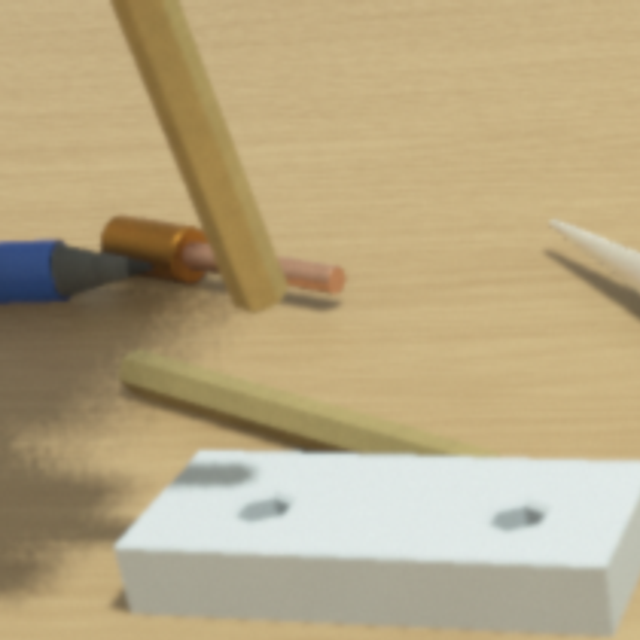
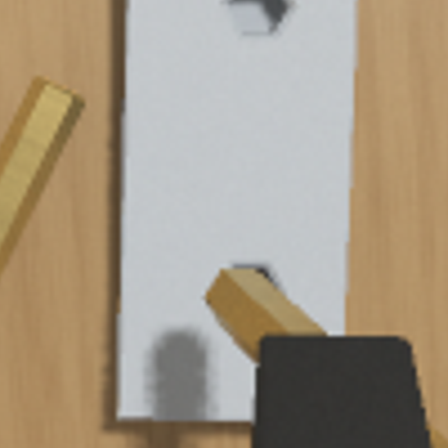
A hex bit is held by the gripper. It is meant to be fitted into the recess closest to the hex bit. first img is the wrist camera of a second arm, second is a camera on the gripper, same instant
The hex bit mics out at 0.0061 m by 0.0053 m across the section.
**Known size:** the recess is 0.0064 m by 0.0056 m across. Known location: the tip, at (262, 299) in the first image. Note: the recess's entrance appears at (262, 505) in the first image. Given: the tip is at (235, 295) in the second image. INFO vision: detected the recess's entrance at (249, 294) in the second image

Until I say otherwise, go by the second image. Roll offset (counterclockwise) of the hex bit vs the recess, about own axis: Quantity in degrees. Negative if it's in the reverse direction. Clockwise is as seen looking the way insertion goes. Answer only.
0
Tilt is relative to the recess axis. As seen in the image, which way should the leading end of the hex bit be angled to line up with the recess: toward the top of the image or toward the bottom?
bottom
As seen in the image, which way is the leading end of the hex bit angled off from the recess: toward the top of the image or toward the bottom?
top
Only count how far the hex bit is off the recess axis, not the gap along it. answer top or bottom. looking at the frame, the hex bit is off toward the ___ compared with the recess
top
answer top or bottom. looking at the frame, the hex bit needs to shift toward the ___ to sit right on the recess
bottom
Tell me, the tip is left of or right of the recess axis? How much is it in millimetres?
Left, 2.9 mm
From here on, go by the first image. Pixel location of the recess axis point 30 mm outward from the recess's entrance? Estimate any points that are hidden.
(206, 248)
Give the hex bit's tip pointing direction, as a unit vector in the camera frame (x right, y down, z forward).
[0.20, 0.70, 0.69]
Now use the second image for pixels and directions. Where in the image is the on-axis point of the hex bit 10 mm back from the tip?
(264, 324)
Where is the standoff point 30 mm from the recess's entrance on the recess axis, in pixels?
(272, 349)
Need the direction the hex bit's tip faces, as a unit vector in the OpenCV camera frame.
[-0.18, -0.32, 0.93]
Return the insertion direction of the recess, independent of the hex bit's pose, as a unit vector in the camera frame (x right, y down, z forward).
[0.02, -0.24, 0.97]
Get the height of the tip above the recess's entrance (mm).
23.2 mm
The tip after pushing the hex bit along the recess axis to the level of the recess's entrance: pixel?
(221, 259)
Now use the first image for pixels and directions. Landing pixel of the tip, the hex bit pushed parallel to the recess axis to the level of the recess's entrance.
(301, 494)
